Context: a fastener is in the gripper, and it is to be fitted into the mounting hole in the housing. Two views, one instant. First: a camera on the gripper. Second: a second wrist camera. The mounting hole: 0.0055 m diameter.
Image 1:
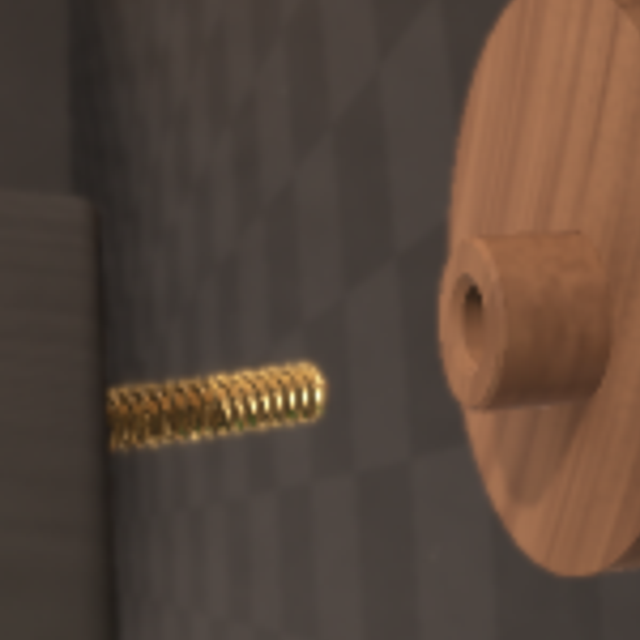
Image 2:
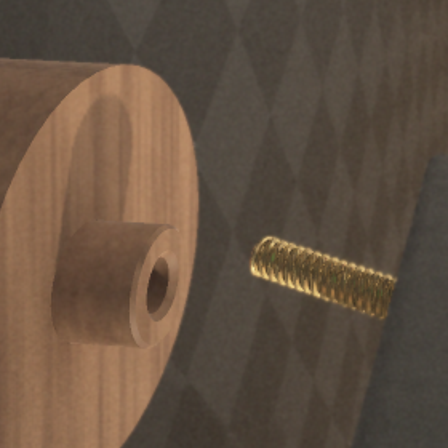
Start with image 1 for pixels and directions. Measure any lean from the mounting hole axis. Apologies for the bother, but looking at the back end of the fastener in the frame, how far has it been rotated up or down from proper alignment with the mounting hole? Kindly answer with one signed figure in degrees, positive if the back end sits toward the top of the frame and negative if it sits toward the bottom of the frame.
-5°
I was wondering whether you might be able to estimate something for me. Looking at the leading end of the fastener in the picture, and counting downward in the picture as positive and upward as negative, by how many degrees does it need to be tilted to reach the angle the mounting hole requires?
+5°
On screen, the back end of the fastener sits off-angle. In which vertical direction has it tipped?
Down
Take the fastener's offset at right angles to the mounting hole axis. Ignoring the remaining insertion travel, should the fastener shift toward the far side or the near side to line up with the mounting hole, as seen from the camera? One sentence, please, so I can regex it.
It should shift toward the near side.
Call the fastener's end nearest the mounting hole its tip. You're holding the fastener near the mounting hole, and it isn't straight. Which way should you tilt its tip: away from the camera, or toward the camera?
toward
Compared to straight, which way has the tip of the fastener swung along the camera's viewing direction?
Away from the camera
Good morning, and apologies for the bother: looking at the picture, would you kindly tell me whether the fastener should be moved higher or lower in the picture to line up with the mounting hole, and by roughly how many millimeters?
Higher, by 4 mm
